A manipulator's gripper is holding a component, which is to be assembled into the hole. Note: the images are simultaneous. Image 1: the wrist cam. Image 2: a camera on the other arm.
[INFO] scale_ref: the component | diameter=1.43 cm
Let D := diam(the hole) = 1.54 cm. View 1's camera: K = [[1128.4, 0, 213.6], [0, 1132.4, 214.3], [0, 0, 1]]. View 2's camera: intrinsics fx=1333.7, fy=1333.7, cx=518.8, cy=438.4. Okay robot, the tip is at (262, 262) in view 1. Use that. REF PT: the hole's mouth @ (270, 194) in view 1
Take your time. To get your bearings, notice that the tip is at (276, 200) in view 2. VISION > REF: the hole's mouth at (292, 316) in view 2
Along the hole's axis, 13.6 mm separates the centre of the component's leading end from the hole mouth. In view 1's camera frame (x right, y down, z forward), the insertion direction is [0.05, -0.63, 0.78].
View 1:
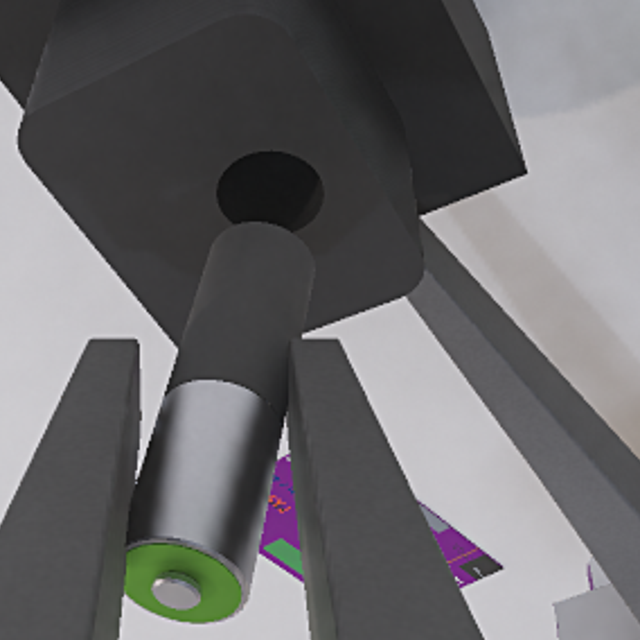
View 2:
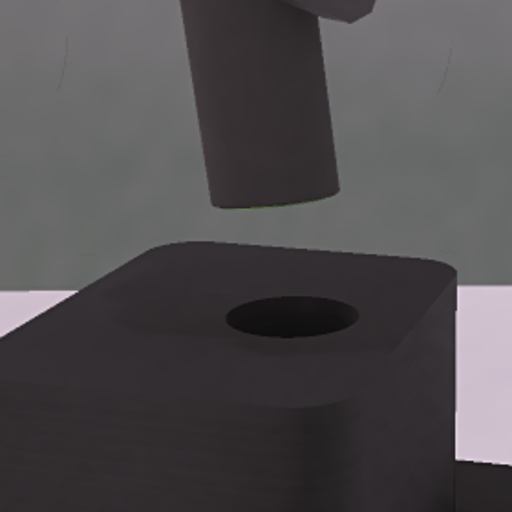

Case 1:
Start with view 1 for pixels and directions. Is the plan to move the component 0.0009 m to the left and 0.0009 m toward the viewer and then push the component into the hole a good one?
No. That move goes the wrong way. Tilt the component's rear end 9° to the right, pivoting on its tip. Shift the component 0.0009 m to the right and 0.0009 m toward the viewer. Then push it straight in.
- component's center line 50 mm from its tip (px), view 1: (178, 584)
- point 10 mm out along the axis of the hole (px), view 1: (269, 240)
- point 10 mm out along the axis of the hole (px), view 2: (289, 231)
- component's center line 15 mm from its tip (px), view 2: (257, 61)
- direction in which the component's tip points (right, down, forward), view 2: [0.09, 0.95, 0.30]
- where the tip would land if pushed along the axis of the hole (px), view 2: (281, 316)
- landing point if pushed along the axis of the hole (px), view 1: (263, 199)
